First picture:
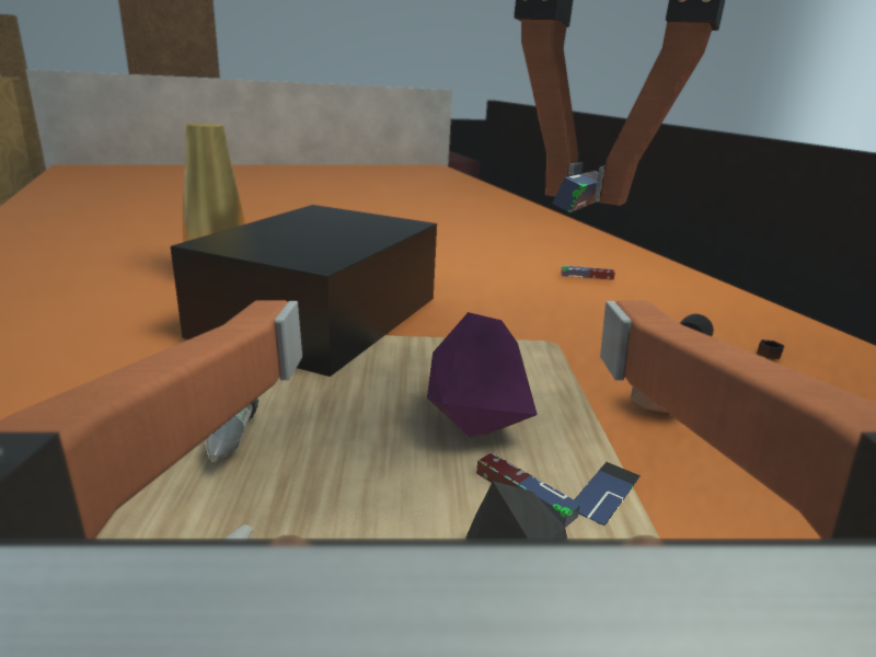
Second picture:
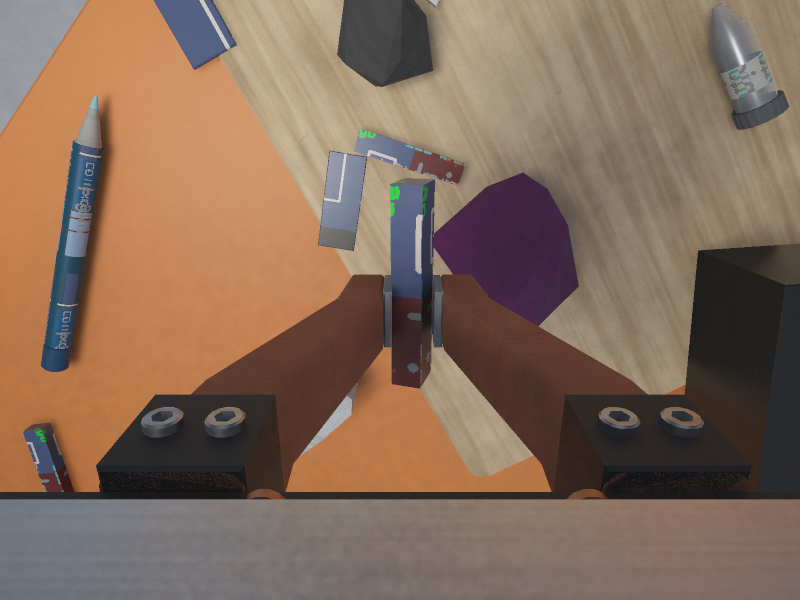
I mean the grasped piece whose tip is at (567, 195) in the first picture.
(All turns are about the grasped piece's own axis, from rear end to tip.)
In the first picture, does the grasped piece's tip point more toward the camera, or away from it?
toward
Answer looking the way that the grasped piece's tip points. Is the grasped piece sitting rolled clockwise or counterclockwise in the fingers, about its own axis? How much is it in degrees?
counterclockwise, 18.1 deg
